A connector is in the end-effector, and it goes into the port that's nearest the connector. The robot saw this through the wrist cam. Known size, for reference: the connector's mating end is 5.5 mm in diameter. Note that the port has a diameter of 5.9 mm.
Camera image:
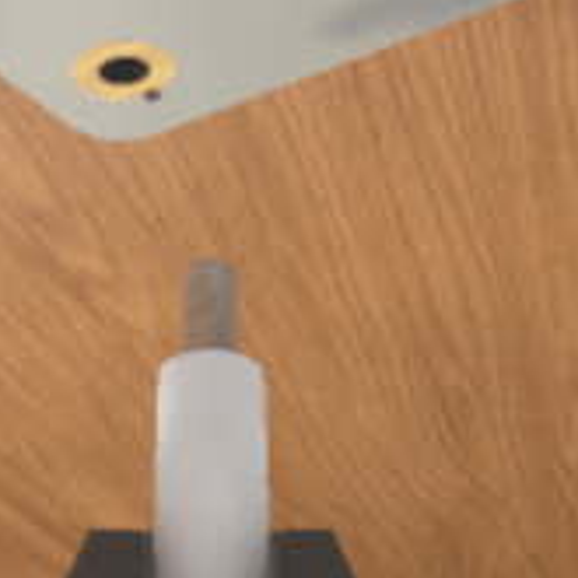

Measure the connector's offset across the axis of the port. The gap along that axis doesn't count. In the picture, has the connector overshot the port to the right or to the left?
It has overshot to the right.
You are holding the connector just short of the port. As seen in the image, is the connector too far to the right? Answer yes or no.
Yes
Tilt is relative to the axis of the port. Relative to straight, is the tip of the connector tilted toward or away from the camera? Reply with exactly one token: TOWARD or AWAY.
AWAY
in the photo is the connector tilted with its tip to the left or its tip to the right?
right
